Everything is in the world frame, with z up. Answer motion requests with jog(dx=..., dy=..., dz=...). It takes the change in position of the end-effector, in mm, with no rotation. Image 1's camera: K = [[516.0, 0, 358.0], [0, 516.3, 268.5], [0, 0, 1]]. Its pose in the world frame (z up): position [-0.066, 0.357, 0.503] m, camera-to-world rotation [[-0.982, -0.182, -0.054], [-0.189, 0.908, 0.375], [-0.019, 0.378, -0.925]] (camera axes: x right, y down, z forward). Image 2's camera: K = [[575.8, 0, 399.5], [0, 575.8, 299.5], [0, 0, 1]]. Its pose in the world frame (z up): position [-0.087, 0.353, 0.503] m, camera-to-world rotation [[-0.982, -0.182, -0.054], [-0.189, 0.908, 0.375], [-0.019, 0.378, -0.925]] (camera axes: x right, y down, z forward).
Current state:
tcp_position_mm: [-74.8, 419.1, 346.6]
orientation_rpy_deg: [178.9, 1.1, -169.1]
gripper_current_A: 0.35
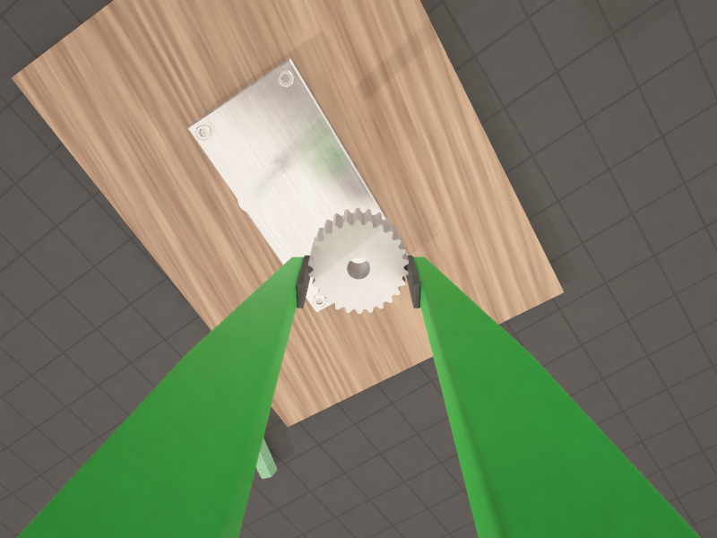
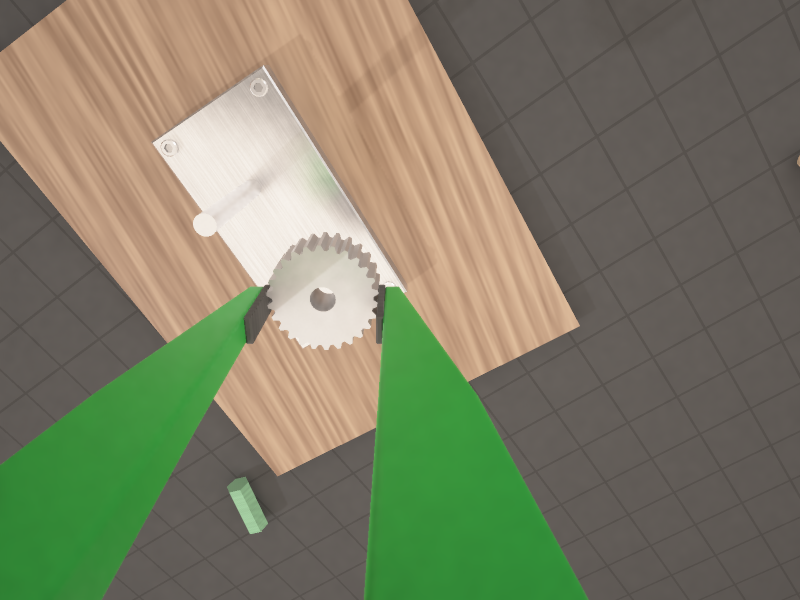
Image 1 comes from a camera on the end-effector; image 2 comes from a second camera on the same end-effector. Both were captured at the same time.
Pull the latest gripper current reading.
0.35 A
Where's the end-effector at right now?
[-74.8, 419.1, 346.6]
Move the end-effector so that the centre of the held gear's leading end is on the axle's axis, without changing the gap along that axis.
jog(dx=39.3, dy=-9.7, dz=0.0)
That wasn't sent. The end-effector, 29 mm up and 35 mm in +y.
jog(dx=0.0, dy=35.0, dz=29.0)
